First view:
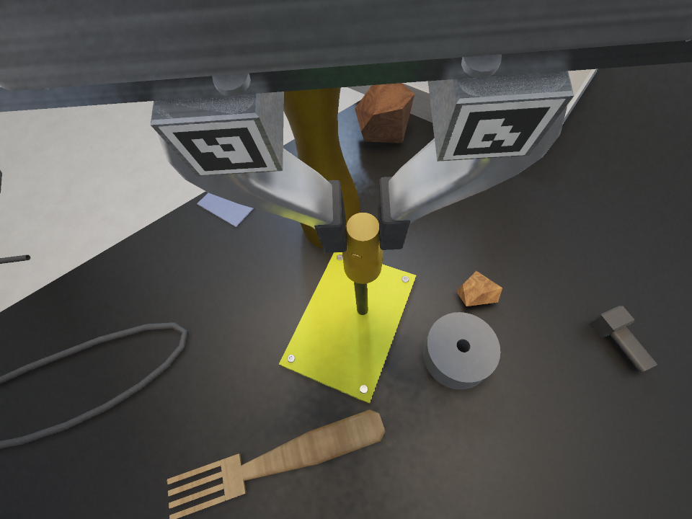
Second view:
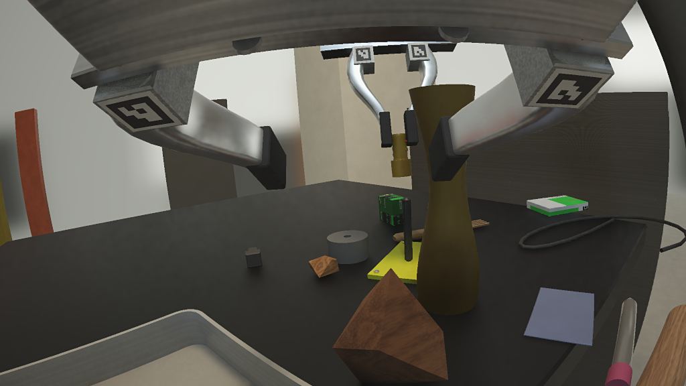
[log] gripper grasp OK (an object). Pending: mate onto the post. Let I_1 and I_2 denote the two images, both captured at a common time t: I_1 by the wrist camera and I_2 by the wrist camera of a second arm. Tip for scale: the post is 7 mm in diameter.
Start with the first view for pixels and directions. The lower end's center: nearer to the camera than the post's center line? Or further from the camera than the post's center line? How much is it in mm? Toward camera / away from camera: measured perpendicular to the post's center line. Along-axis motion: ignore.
7.4 mm nearer
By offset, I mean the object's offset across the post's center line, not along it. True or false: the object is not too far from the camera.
True
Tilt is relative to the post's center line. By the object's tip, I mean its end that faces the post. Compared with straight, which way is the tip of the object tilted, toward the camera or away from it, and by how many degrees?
Away from the camera, 4°
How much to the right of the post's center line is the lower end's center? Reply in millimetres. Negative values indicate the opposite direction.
1.5
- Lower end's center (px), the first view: (362, 266)
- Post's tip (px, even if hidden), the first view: (359, 269)
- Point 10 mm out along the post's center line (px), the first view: (358, 259)
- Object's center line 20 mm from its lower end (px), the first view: (362, 245)
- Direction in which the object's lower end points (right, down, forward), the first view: [0.04, 0.42, 0.91]
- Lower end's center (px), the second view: (402, 176)
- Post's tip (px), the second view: (406, 197)
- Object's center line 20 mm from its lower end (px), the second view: (400, 152)
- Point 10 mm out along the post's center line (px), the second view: (405, 185)
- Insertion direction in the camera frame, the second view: [0.08, 0.98, 0.18]
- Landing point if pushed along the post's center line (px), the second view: (403, 196)
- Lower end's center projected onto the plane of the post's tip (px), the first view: (363, 282)
